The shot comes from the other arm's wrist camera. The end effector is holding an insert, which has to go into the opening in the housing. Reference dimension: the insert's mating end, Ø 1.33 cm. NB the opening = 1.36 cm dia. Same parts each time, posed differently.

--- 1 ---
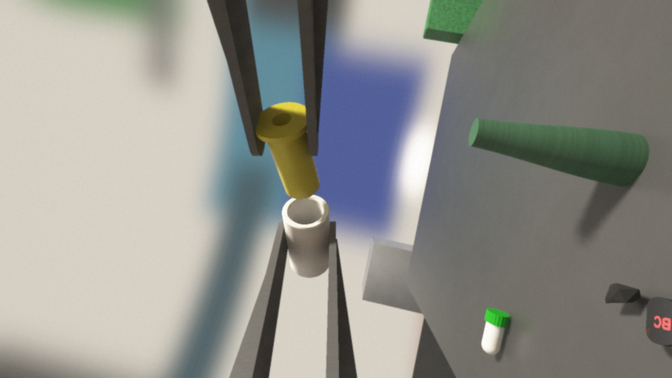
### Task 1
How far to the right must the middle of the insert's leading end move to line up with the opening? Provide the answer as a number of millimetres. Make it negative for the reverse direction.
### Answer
0.4
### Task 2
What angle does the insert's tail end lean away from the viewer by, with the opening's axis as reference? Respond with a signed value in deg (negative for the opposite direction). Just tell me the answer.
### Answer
-4.1
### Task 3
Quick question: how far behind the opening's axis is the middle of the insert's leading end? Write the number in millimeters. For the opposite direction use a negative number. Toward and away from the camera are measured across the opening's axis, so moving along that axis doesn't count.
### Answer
5.4
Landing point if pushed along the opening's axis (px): [304, 200]

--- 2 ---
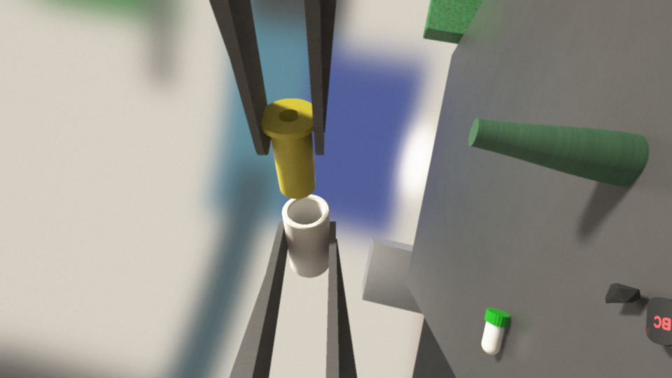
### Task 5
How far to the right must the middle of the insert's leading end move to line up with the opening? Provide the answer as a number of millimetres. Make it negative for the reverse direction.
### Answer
2.1
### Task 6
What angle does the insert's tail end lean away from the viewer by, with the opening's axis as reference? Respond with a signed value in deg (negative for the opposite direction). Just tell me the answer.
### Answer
-4.6
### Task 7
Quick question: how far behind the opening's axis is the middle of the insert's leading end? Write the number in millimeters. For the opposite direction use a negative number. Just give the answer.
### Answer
3.2
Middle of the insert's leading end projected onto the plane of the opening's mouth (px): [300, 204]

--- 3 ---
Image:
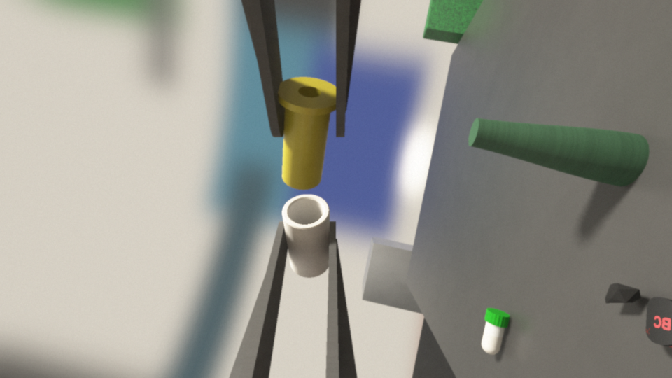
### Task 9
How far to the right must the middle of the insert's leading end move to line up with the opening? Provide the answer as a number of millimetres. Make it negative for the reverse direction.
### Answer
0.4
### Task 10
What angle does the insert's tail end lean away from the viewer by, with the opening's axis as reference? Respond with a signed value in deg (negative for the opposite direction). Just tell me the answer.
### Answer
0.0
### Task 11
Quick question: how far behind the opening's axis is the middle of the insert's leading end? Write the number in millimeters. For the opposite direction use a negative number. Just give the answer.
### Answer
-2.6
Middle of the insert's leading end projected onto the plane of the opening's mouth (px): [305, 215]

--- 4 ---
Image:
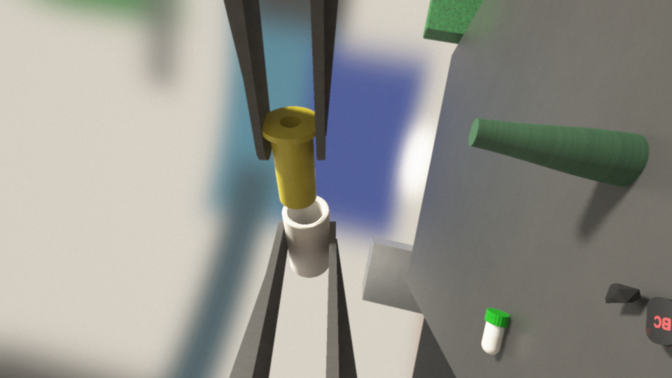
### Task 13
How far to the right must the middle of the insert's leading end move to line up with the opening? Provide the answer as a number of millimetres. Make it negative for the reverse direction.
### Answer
2.3
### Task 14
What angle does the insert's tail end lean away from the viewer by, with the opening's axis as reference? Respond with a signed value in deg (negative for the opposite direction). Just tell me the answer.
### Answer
0.0
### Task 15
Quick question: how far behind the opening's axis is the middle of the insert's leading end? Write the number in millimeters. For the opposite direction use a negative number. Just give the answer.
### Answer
-1.3
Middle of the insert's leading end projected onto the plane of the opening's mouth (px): [300, 213]

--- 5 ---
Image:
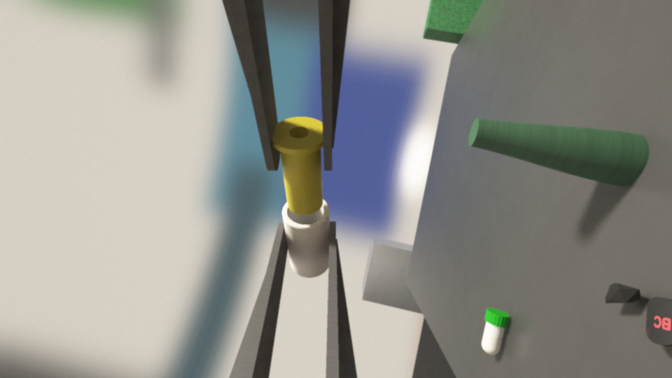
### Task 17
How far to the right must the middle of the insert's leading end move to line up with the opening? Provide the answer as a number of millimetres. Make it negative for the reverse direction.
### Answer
0.0
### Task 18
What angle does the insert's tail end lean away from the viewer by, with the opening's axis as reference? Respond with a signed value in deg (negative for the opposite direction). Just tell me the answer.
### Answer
0.0
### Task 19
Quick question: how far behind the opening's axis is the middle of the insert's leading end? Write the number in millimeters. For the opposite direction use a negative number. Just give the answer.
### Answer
0.0
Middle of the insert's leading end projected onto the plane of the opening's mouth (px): [306, 210]

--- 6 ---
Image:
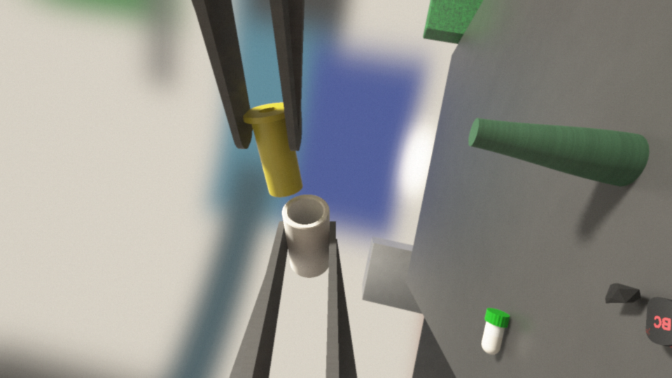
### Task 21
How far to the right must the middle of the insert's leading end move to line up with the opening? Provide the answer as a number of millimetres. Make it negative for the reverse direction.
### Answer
6.7
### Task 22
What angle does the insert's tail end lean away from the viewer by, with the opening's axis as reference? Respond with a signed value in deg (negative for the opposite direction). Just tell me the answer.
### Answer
16.6
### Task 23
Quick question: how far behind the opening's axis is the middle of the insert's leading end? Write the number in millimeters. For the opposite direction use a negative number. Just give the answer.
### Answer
8.4
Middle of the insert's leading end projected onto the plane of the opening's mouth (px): [287, 197]

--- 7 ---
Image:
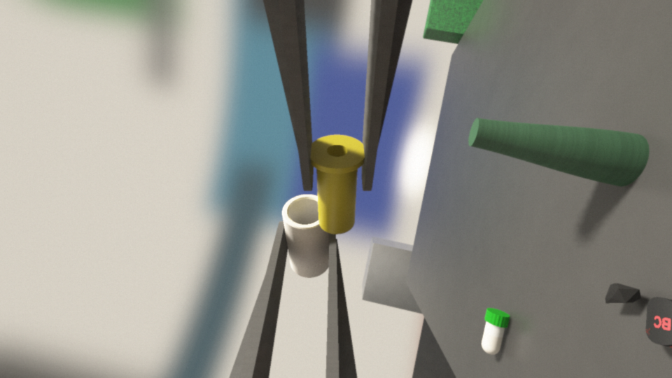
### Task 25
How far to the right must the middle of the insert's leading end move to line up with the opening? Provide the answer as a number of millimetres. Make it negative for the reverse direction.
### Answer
-11.4
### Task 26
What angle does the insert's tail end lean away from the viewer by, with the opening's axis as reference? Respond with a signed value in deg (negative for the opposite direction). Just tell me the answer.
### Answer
2.2
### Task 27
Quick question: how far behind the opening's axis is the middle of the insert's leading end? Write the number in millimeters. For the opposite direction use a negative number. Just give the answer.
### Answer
-7.2
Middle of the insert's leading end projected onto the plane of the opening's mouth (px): [336, 222]

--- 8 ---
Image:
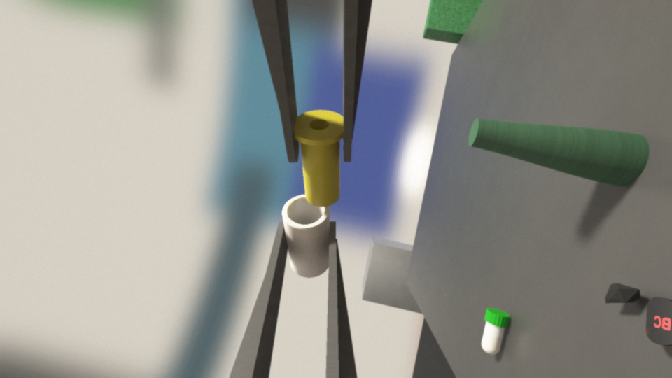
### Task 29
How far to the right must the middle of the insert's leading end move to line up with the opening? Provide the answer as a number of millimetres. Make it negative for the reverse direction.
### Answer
-6.9
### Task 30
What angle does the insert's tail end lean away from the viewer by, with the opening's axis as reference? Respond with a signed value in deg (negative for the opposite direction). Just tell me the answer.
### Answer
0.6
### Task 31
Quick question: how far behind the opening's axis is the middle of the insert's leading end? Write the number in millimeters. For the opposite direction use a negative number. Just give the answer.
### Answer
3.5
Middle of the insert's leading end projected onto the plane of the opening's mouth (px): [323, 202]
